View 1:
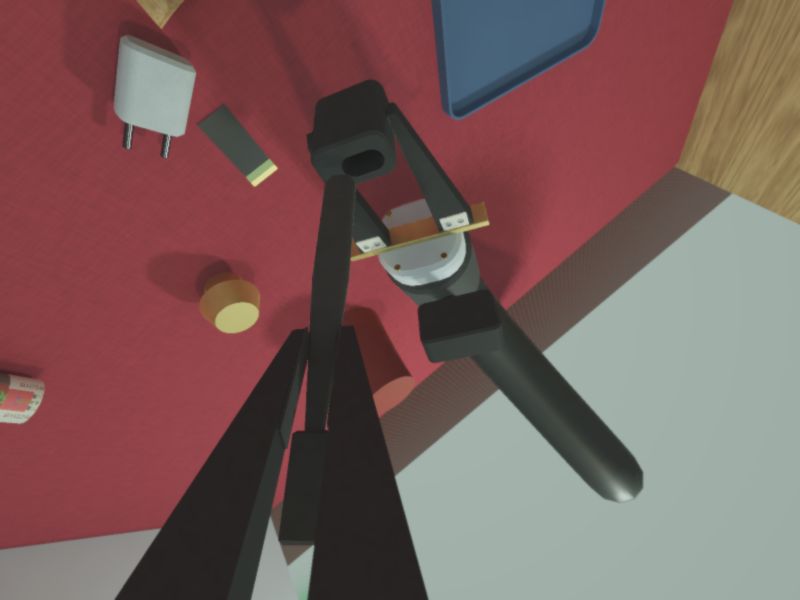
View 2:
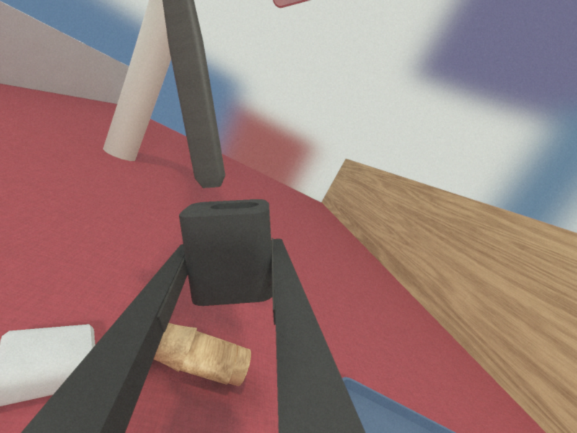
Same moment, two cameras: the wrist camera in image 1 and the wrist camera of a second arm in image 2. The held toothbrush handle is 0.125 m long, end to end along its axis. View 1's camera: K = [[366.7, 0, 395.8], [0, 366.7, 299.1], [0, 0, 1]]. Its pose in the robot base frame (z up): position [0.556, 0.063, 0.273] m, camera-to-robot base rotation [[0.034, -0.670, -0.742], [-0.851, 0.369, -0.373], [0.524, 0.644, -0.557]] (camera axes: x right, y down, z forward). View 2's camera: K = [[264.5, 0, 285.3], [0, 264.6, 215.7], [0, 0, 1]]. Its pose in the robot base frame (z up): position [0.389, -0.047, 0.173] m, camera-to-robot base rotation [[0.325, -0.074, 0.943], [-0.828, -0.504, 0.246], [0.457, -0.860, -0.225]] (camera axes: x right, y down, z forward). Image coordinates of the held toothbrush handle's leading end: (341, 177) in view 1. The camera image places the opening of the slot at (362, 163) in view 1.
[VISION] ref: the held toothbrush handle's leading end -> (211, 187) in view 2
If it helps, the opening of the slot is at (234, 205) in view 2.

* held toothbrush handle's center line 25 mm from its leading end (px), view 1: (336, 224)
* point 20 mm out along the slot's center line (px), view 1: (363, 197)
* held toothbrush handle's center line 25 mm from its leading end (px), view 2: (199, 119)
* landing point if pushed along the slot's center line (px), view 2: (213, 205)
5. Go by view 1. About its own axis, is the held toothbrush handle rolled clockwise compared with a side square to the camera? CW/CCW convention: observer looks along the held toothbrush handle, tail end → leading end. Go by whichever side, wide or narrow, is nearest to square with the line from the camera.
no
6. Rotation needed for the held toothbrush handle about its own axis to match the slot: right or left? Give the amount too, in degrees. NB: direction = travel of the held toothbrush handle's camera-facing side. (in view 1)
16.2° left
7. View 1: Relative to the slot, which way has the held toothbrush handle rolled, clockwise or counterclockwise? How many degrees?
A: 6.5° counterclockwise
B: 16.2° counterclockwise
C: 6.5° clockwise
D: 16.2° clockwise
D
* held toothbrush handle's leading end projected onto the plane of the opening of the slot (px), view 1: (341, 165)
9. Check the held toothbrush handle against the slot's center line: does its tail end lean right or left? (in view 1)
left
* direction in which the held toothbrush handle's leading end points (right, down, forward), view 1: [0.00, -0.87, 0.50]
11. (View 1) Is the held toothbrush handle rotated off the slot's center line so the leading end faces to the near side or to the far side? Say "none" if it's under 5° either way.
none
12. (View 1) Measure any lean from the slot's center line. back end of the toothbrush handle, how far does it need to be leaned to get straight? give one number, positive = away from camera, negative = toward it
-1.7°
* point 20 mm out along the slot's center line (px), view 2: (229, 152)
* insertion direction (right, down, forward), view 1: [-0.06, -0.85, 0.52]
